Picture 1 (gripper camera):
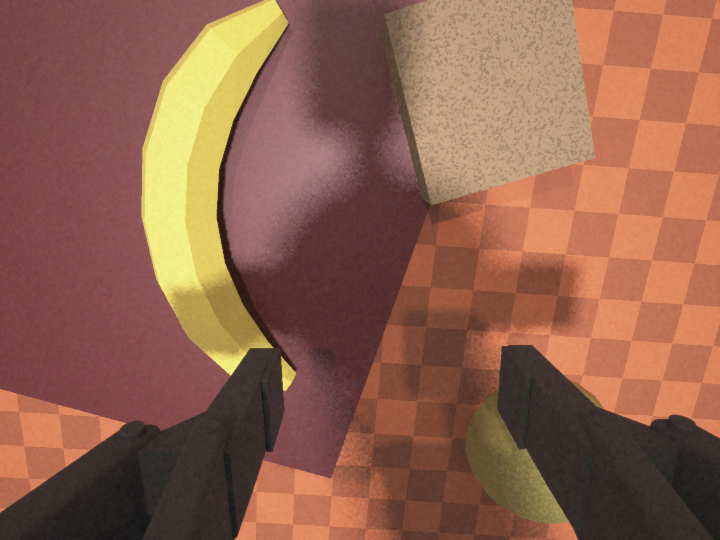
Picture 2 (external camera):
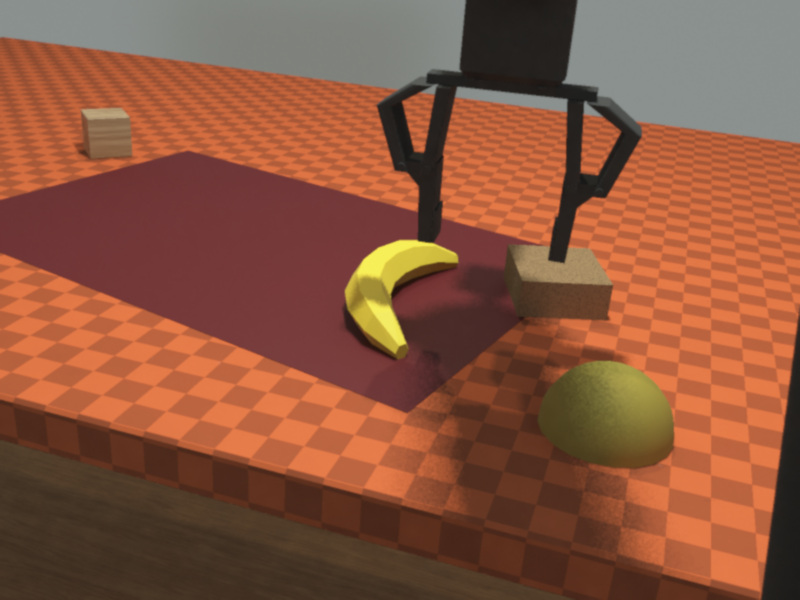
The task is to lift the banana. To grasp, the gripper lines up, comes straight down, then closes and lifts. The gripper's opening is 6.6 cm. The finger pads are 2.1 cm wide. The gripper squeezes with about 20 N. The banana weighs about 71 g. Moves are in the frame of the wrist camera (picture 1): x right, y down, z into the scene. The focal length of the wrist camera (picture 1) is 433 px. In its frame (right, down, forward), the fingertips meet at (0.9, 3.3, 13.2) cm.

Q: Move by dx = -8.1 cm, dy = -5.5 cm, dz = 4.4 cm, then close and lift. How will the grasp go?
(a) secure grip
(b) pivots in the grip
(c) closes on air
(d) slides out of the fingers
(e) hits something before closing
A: a

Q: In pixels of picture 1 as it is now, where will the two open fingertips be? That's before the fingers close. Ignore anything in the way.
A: (102, 217) and (264, 215)

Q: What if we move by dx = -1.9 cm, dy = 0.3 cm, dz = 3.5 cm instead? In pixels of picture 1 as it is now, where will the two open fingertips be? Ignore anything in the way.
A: (249, 364) and (420, 362)

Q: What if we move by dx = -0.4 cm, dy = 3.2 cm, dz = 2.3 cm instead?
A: (283, 452) and (467, 450)

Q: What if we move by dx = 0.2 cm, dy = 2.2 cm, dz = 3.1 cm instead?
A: (303, 417) and (478, 415)

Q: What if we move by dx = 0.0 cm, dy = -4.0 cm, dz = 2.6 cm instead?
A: (295, 254) and (475, 251)

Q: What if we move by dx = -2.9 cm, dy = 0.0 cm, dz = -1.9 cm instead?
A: (159, 398) and (411, 395)

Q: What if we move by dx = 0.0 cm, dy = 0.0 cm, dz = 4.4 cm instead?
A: (302, 352) and (464, 350)

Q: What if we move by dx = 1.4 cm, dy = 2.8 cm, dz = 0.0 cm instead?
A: (327, 472) and (543, 470)
